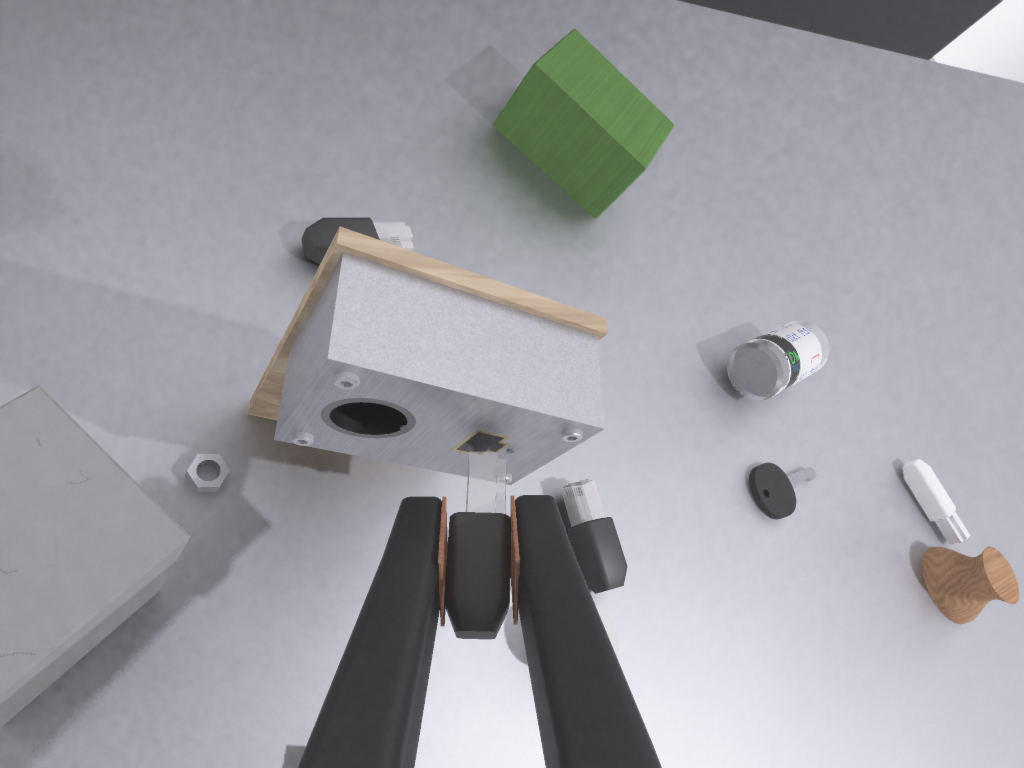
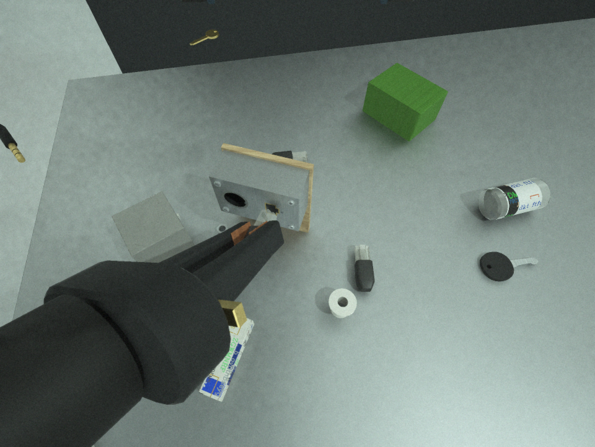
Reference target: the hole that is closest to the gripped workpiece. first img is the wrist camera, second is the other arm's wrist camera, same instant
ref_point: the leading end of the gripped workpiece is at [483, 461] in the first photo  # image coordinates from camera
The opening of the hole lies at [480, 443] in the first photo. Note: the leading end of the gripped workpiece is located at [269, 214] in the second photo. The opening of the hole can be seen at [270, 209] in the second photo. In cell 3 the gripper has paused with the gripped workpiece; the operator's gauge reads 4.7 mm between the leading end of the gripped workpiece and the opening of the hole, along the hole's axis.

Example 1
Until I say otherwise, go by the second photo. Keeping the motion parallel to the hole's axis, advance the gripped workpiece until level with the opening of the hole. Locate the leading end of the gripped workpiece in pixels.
[271, 209]
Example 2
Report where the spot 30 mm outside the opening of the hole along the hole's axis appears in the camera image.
[256, 244]
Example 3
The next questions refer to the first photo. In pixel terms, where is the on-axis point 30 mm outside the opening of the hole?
[477, 569]
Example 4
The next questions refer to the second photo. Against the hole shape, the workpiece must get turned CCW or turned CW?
CW
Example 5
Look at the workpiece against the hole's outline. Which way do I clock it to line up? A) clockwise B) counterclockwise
A
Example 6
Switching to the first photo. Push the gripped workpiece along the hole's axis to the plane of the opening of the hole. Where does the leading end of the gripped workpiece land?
[483, 443]
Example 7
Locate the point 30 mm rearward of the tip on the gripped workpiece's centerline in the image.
[477, 590]
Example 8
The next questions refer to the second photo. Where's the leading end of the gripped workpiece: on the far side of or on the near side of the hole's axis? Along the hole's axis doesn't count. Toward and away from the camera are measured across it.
near side
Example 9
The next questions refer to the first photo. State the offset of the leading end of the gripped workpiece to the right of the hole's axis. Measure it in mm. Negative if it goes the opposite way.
+1
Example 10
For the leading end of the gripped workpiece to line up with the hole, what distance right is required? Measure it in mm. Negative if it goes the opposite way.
-1
